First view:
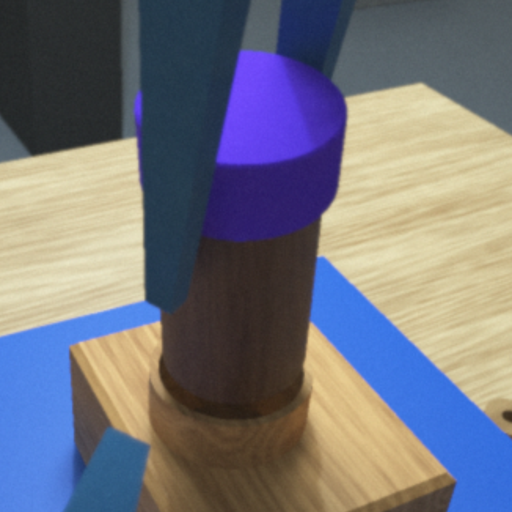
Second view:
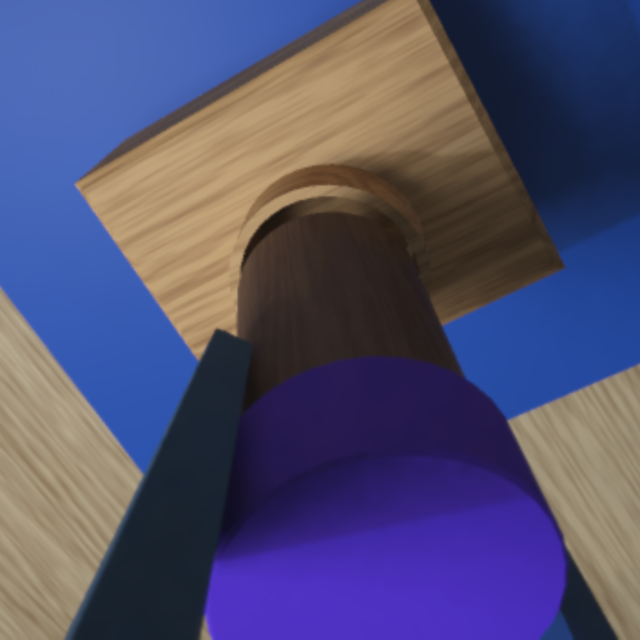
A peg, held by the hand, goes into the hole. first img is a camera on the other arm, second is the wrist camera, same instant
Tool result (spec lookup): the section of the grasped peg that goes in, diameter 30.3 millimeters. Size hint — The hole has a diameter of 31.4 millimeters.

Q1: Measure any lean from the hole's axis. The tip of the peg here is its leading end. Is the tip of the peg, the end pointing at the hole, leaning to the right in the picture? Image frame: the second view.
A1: No

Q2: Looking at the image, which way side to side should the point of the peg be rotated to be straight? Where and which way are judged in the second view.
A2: Right
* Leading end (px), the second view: (328, 295)

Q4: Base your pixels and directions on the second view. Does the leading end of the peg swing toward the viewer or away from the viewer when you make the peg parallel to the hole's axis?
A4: Away
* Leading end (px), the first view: (234, 347)
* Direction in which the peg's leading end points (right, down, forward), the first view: [-0.02, 0.72, 0.70]
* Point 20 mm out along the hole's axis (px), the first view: (238, 292)
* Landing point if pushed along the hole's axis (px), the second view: (329, 280)
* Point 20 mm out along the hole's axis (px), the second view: (323, 339)
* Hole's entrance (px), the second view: (329, 281)
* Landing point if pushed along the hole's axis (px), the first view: (232, 368)
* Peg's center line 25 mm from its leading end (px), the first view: (236, 258)
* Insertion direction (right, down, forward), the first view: [-0.07, 0.81, 0.59]
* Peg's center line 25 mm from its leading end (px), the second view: (346, 385)
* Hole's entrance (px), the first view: (231, 367)
